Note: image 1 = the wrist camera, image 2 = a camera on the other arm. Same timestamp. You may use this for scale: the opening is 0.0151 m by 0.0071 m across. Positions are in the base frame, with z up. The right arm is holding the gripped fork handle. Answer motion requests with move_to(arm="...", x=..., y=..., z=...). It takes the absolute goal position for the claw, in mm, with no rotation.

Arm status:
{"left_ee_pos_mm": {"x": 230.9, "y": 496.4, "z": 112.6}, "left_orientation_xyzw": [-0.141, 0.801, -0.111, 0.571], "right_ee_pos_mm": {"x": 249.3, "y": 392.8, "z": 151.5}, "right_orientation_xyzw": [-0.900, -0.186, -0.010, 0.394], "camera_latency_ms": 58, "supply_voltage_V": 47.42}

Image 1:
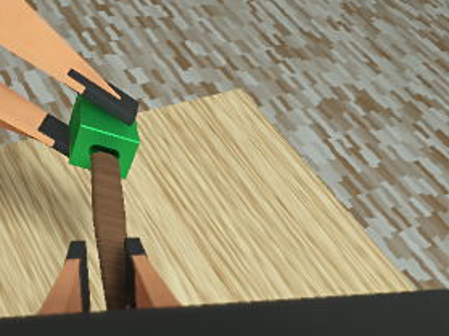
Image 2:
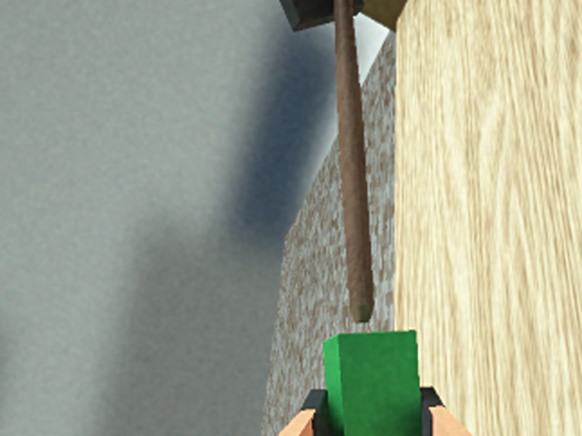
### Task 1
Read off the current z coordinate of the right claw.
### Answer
151.5
